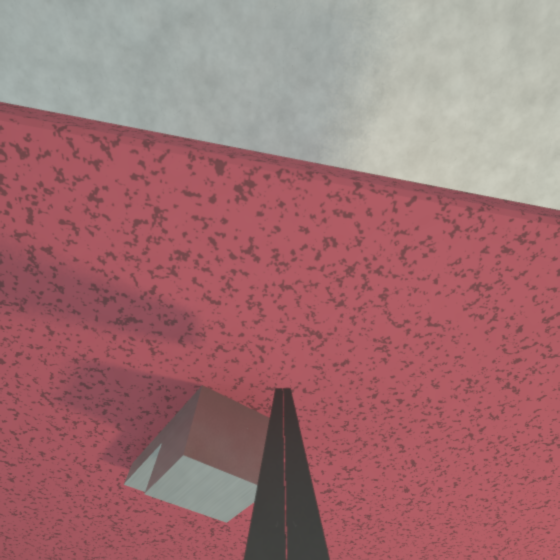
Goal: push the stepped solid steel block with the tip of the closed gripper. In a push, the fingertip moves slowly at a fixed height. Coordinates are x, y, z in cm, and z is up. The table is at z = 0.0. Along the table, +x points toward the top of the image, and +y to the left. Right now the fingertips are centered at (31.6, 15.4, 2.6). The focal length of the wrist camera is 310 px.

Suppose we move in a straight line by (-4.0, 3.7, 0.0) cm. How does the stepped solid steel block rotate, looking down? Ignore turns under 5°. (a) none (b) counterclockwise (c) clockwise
b

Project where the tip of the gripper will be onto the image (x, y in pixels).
(200, 463)

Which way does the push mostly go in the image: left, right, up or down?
left

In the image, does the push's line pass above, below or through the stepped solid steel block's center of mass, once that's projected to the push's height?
Above it

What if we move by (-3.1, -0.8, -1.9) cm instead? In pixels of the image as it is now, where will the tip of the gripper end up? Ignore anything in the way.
(299, 411)

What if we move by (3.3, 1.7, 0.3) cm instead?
(230, 337)
